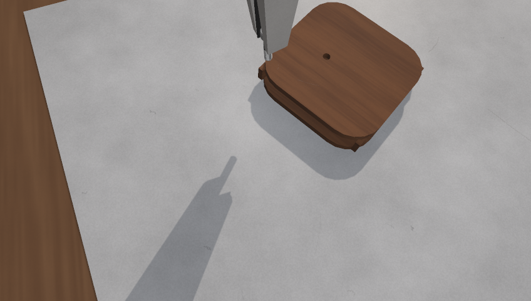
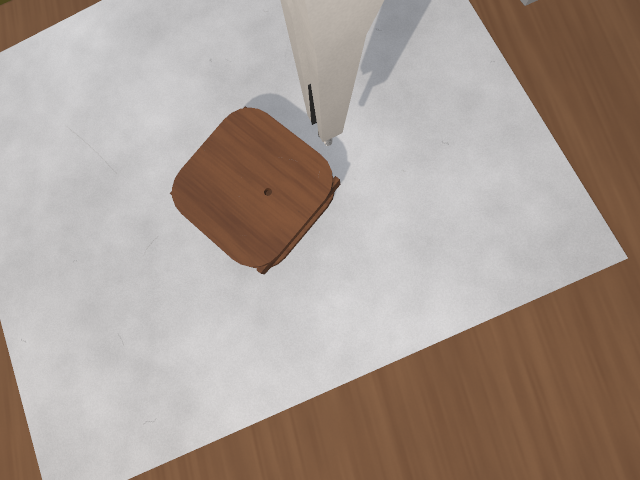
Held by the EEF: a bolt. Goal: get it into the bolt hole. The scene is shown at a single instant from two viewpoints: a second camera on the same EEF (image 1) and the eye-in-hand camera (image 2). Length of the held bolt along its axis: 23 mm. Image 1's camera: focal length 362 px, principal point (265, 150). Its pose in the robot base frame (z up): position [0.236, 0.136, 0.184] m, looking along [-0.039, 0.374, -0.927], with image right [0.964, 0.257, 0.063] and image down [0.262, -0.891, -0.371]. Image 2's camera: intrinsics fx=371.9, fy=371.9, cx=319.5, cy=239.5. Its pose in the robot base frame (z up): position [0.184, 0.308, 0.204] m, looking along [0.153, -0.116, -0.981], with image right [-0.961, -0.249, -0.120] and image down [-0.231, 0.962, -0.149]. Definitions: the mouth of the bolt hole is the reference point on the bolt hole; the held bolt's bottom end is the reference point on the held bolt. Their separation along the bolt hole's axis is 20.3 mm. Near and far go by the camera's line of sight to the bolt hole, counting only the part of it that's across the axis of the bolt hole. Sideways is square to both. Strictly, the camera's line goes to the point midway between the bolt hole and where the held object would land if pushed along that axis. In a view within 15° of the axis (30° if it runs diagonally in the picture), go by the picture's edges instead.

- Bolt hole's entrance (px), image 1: (326, 56)
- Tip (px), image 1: (268, 57)
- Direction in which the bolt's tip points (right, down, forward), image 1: [0.03, 0.26, 0.96]
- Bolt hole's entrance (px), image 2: (268, 191)
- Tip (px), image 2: (328, 142)
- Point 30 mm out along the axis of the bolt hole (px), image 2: (251, 173)
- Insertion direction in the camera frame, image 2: [0.12, 0.15, 0.98]
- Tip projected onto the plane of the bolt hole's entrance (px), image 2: (331, 157)
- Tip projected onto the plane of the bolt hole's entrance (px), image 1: (265, 80)

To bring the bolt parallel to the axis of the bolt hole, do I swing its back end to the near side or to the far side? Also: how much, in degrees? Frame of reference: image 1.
Can't tell exactly from this view: probably between 4.0° to the near side and 47.0° to the far side. I'd look again from closer, or from another side.

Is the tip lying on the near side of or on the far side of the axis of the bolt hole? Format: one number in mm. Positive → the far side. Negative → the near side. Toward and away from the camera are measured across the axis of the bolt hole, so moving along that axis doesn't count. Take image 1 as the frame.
-24.6

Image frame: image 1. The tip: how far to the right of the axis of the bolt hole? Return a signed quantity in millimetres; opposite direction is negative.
-29.4

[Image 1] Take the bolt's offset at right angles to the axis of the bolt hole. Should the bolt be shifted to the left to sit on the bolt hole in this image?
No

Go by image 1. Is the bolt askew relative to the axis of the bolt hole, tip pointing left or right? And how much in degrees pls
Can't tell exactly from this view: somewhere between 14.0° left and 36.0° right. I'd look again from closer, or from another side.
